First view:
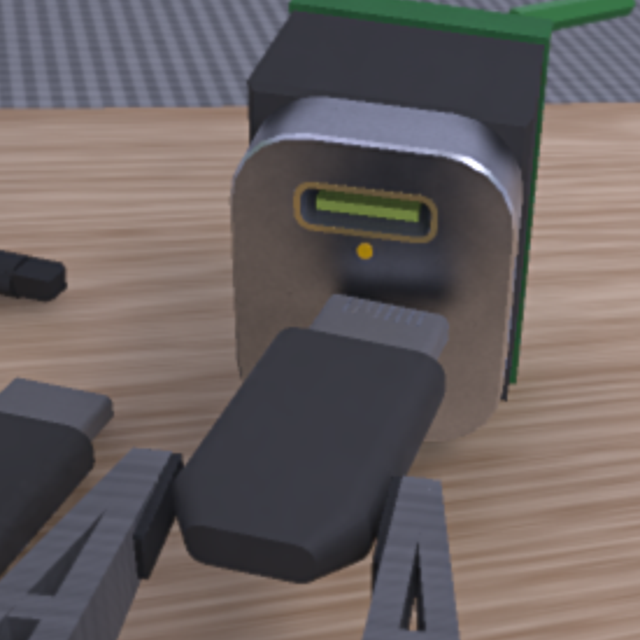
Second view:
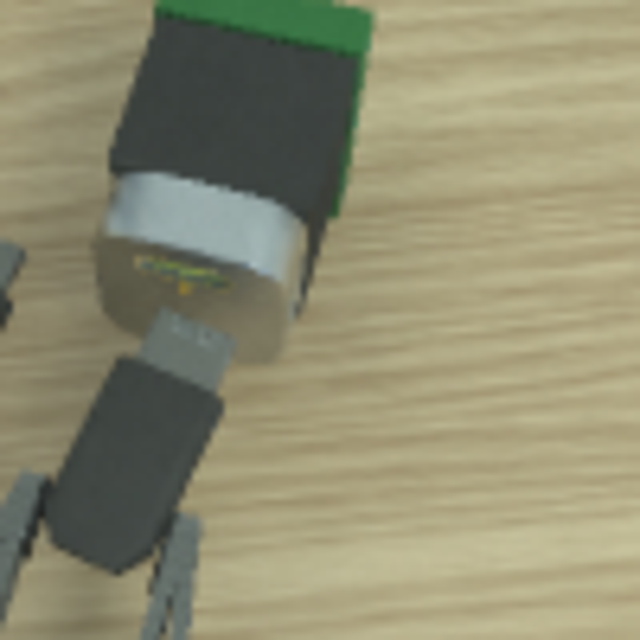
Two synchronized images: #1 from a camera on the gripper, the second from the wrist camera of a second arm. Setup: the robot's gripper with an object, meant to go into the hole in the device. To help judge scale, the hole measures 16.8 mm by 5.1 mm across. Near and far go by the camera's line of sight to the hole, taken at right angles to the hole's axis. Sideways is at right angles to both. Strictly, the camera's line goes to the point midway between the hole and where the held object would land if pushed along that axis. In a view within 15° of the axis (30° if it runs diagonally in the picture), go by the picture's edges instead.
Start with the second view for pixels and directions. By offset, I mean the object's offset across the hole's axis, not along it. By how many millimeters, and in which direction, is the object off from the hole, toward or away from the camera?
12.4 mm away from the camera

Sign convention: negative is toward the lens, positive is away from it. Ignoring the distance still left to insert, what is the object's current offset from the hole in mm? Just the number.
12.4

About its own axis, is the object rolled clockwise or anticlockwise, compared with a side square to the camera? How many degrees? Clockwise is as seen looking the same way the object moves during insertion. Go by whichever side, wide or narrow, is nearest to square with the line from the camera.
Hard to tell from this view: probably between 20 deg clockwise and 15 deg anticlockwise. A closer look or another angle would help.

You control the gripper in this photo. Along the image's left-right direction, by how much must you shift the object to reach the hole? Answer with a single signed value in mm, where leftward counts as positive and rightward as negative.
+5.7 mm

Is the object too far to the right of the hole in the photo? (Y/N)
Y

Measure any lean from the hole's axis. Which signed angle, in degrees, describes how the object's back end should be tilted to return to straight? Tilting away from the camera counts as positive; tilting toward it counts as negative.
-4°

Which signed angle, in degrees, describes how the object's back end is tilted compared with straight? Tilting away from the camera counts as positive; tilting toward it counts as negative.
+4°

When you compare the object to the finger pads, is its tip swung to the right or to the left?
Right

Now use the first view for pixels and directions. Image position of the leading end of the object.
(389, 318)

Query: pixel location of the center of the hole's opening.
(366, 213)

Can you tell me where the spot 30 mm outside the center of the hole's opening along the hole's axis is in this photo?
(324, 327)

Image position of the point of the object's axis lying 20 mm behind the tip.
(340, 401)

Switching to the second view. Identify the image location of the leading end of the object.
(198, 326)

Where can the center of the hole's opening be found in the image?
(183, 273)

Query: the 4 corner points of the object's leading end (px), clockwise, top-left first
(158, 305), (238, 338), (238, 347), (160, 314)

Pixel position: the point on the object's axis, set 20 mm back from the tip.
(153, 419)

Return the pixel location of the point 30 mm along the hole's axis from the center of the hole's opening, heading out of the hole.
(135, 423)

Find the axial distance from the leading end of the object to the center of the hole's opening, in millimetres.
3.6

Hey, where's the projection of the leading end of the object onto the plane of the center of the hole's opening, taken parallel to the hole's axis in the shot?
(204, 309)

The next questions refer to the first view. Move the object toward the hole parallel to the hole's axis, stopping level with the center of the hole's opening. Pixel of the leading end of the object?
(392, 305)
